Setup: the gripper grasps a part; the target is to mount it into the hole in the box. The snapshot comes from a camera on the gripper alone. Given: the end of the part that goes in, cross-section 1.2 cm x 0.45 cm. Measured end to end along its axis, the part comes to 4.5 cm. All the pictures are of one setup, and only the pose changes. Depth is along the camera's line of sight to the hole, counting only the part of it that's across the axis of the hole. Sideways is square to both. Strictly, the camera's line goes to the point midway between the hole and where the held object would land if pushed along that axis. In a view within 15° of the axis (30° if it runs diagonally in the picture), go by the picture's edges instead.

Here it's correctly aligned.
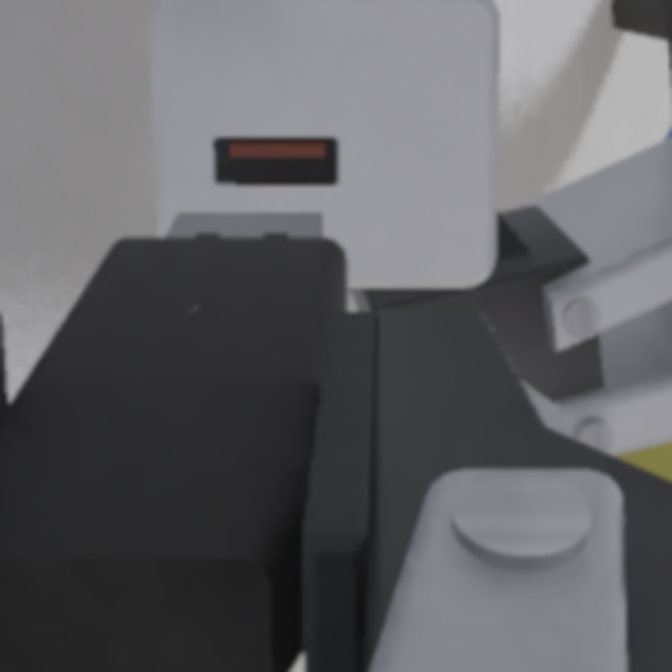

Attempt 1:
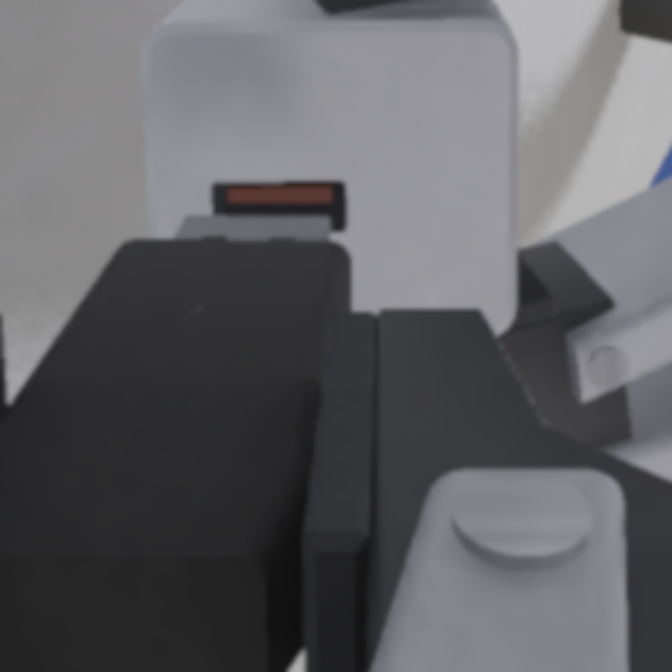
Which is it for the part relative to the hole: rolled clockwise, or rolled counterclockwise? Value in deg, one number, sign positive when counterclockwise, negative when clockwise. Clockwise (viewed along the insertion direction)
-1
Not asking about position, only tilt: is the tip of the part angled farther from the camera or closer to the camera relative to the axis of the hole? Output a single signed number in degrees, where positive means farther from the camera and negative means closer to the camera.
0
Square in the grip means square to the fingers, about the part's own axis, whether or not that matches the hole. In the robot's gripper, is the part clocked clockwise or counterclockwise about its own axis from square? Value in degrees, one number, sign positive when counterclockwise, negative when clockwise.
0
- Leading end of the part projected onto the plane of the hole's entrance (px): (273, 193)

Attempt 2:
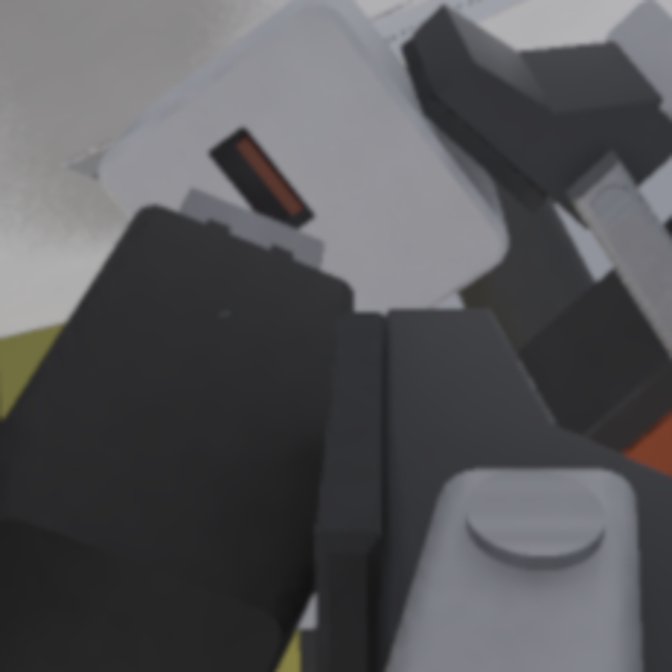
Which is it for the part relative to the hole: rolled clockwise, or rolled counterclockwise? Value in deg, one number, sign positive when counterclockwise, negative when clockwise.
30
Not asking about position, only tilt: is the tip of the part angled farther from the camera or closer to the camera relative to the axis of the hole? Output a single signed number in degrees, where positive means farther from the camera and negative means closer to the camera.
0
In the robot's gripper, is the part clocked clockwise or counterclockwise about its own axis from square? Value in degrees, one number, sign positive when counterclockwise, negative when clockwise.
-23
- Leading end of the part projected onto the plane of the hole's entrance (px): (279, 148)

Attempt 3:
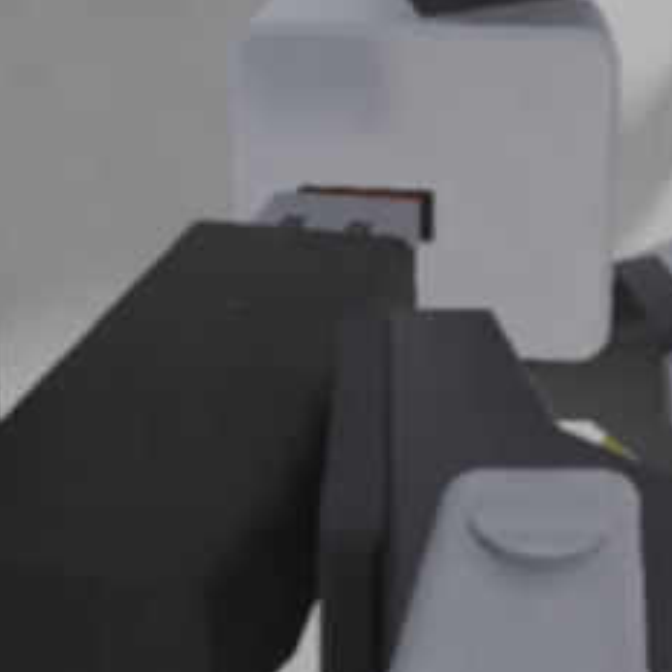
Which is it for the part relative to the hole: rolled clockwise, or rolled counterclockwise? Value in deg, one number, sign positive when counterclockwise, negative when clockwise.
1
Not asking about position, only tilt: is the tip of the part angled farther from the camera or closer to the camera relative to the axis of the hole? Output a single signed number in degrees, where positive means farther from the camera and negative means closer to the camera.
-4
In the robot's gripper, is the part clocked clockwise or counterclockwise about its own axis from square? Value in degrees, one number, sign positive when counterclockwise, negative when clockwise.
1
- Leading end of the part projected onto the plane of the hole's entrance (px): (362, 179)

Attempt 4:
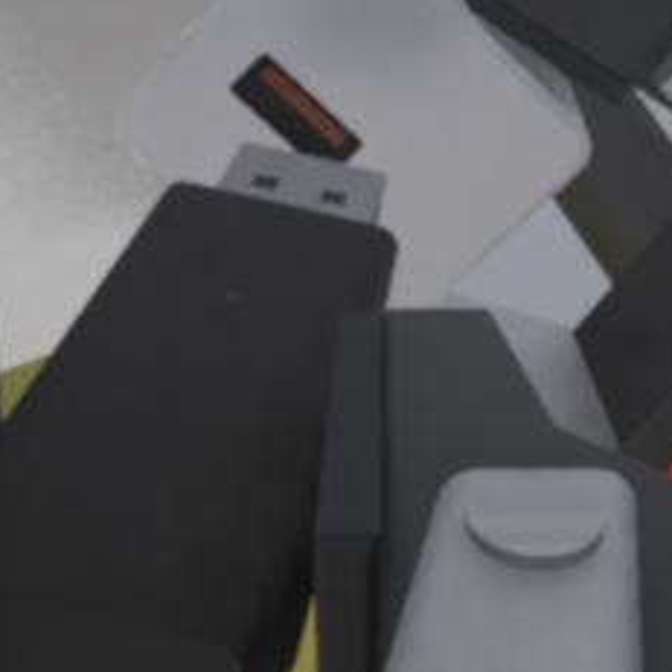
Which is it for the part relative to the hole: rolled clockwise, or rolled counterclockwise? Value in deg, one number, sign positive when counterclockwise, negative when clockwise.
33
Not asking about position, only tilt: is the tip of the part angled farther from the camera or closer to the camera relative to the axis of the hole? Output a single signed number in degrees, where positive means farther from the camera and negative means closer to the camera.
-8
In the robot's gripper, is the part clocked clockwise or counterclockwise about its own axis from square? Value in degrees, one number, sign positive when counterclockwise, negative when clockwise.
-10
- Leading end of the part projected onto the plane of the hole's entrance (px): (325, 133)

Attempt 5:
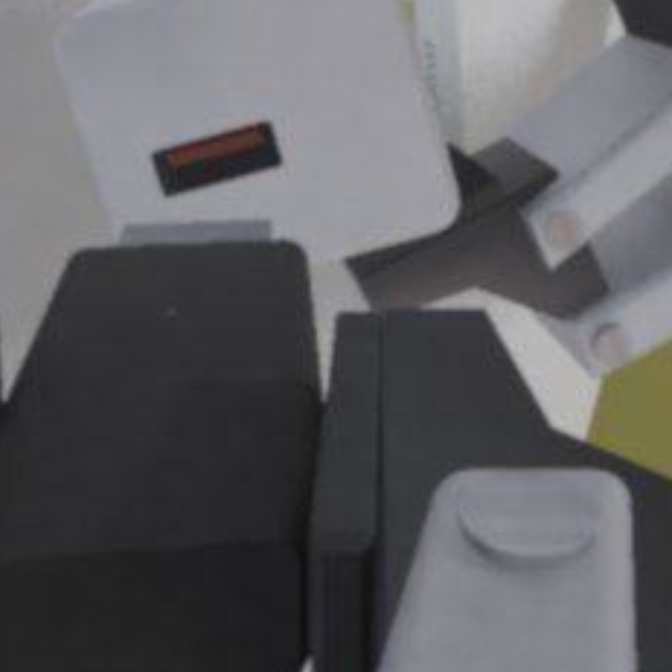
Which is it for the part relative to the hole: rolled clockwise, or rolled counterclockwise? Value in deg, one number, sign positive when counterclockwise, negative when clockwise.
-16
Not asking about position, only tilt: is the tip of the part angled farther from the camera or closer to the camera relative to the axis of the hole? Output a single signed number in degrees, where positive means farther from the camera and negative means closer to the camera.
3
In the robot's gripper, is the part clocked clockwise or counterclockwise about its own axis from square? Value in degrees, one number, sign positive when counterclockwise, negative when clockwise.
0
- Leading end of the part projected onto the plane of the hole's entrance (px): (227, 169)

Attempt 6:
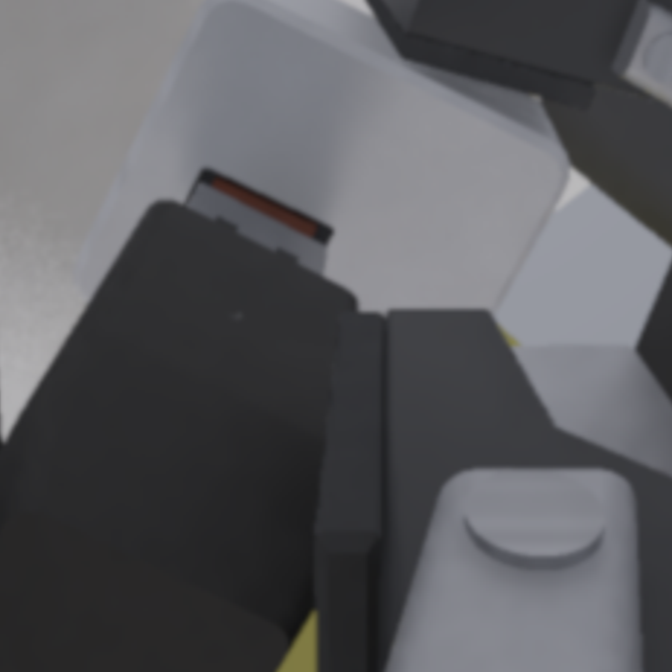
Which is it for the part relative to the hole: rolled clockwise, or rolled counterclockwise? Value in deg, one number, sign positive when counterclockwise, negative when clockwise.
-2
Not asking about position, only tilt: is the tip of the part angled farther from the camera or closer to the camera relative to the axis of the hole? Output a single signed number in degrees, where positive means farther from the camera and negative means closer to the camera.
0
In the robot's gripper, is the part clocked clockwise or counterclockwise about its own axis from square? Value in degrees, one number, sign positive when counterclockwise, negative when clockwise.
-29
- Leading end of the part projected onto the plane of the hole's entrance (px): (256, 224)

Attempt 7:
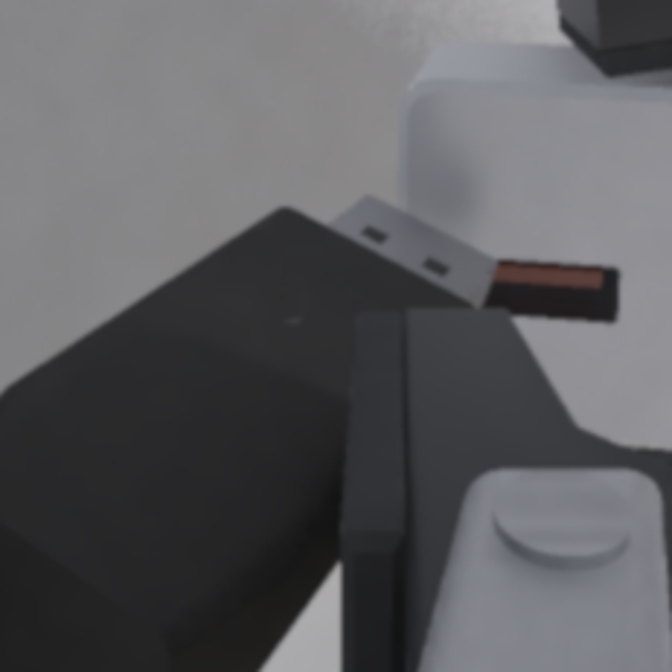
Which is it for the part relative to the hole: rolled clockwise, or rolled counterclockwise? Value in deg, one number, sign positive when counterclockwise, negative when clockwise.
-19
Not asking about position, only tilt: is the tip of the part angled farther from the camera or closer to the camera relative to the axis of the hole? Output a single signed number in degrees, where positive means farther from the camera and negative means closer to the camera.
-3
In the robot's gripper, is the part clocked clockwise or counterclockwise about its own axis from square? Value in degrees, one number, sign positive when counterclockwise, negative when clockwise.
-19
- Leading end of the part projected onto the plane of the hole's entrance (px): (430, 230)
